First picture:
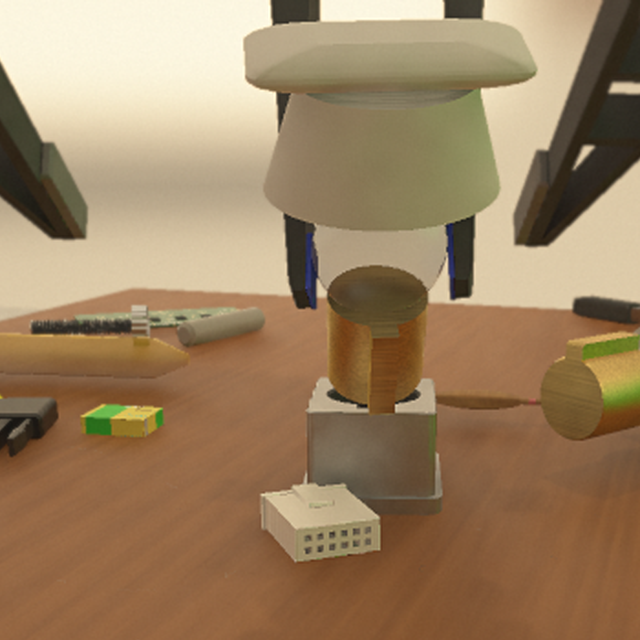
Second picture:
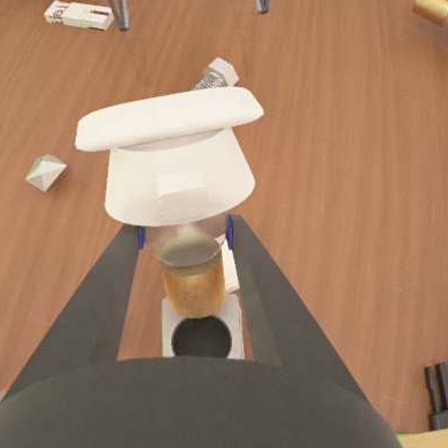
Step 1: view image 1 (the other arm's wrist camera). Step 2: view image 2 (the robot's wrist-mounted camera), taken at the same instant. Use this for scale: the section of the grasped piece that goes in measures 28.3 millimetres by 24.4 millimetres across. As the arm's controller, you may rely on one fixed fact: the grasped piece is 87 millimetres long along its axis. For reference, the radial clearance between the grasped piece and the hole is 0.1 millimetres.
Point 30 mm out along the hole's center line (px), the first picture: (374, 283)
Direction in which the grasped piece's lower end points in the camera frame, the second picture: [0.14, 0.77, 0.63]
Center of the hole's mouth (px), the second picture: (201, 341)
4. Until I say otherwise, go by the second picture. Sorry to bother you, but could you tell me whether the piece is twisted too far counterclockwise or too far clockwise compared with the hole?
Counterclockwise
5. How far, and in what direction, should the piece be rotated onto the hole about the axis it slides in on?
8.7 degrees clockwise
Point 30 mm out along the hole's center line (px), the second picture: (198, 330)
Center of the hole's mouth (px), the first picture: (373, 393)
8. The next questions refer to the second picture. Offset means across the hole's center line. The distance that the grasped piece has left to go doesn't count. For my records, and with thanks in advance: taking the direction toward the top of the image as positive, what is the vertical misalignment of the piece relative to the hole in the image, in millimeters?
+18 mm
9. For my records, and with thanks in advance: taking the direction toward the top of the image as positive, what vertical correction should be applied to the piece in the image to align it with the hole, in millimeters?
-18 mm
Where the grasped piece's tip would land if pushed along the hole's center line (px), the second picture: (198, 302)
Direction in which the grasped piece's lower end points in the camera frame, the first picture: [-0.02, 0.67, 0.74]
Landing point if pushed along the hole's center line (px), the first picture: (374, 409)
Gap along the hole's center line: 9 mm
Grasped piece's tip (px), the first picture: (374, 374)
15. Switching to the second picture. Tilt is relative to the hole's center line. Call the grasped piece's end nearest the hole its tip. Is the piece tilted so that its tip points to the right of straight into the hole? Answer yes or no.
yes
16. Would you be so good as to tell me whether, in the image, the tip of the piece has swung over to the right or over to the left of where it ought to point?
It has swung 3.3° over to the right.
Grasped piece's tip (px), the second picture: (197, 296)
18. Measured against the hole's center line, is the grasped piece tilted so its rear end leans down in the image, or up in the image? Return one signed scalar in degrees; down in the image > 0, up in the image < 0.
-28.0
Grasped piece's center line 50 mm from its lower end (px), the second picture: (181, 199)
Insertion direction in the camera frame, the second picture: [0.09, 0.38, 0.92]
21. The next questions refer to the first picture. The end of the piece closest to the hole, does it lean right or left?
It leans left.
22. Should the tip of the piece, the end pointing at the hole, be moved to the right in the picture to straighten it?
Yes
